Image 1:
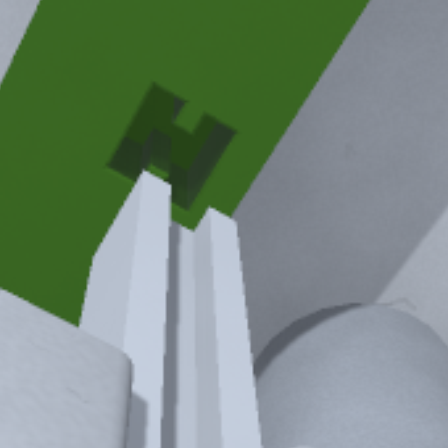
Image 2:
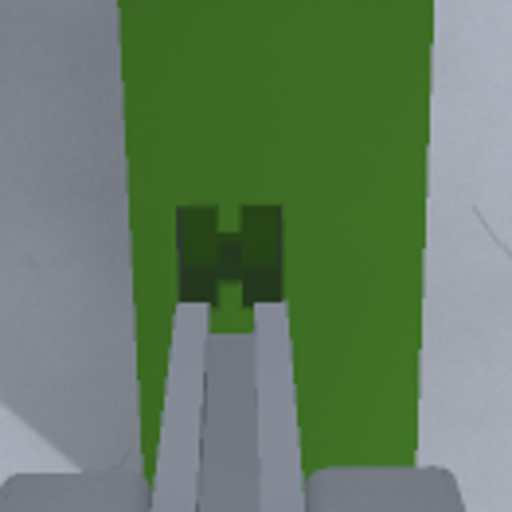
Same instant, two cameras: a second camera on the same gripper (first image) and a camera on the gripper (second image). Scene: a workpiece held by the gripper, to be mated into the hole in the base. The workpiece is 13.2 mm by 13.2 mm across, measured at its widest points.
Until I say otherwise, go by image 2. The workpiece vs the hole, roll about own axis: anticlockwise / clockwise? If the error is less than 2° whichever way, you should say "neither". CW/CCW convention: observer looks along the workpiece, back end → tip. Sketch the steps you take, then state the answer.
Across its tip, its midline runs from (178, 355) to (286, 353)
Matched to the hole, that would run from (178, 355) to (286, 353)
So it's rolled about 0°
Answer: neither
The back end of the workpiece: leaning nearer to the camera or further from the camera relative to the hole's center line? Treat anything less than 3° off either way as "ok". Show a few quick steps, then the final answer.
If it were straight, the workpiece would be seen about 20° from end-on
It's seen about 20° from end-on
Its back end leans 20 - 20 = 0°
Answer: ok
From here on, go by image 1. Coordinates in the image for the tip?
(163, 239)
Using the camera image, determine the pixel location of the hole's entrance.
(171, 150)
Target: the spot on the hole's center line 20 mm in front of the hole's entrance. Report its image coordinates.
(169, 193)
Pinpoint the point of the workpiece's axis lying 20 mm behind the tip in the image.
(160, 308)
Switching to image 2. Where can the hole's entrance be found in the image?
(228, 258)
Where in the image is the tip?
(232, 354)
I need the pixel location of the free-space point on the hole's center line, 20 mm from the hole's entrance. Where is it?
(227, 301)
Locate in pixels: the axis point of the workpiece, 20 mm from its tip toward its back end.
(231, 417)
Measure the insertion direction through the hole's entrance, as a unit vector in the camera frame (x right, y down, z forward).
[0.01, -0.45, 0.89]
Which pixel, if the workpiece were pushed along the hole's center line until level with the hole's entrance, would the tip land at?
(233, 260)
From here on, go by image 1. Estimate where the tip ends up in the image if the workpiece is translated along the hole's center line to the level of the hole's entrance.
(168, 146)
